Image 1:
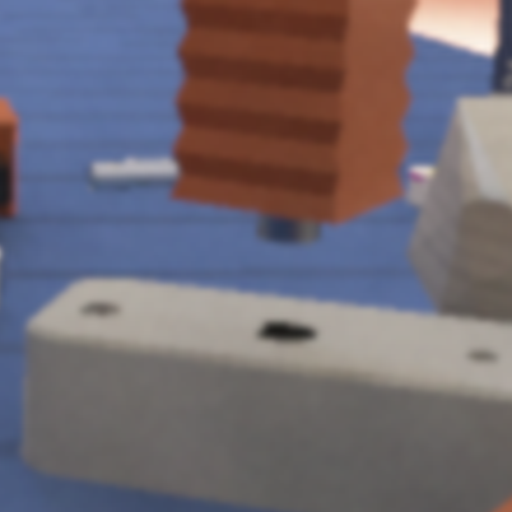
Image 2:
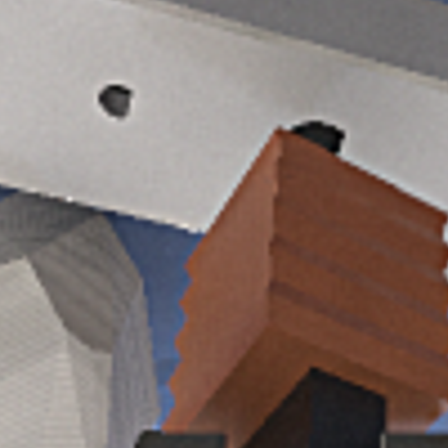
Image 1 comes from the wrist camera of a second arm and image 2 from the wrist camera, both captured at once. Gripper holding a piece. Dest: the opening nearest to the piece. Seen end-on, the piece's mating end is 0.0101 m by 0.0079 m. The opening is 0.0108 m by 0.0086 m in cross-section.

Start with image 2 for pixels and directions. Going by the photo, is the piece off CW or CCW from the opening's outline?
It's off 15° CW.
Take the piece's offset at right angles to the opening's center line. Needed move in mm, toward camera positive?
-1.4 mm
